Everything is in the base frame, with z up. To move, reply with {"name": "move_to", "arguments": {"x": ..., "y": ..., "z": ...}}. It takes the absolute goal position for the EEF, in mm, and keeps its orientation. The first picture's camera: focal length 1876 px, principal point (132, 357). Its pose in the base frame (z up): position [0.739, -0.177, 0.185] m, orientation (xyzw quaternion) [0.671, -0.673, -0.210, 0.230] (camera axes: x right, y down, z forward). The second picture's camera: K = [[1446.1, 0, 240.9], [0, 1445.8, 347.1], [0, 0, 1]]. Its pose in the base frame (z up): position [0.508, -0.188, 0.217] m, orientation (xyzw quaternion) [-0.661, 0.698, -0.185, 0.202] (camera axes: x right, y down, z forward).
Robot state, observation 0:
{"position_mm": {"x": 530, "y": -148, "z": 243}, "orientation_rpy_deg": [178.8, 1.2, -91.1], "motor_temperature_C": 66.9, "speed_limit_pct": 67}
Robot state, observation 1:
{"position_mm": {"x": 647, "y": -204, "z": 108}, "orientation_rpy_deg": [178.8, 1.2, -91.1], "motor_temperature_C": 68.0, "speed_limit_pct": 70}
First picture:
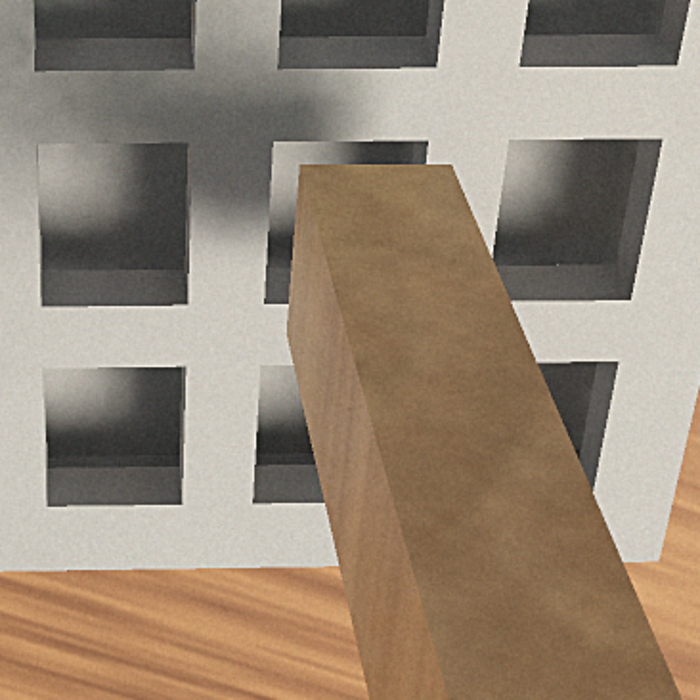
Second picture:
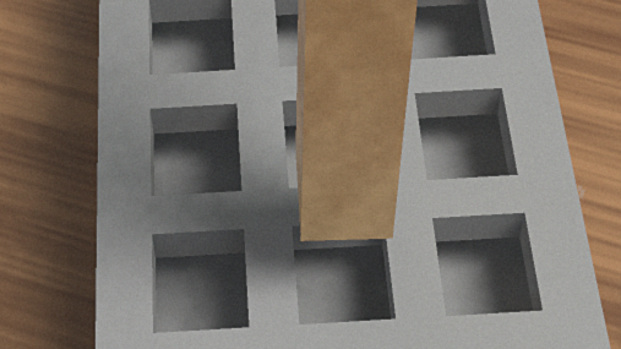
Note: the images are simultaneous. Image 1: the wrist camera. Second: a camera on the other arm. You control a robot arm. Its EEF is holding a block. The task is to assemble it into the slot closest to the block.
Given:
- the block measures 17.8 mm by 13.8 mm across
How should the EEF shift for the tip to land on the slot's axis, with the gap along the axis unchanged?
{"name": "move_to", "arguments": {"x": 642, "y": -204, "z": 108}}
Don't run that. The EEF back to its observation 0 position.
{"name": "move_to", "arguments": {"x": 530, "y": -148, "z": 243}}
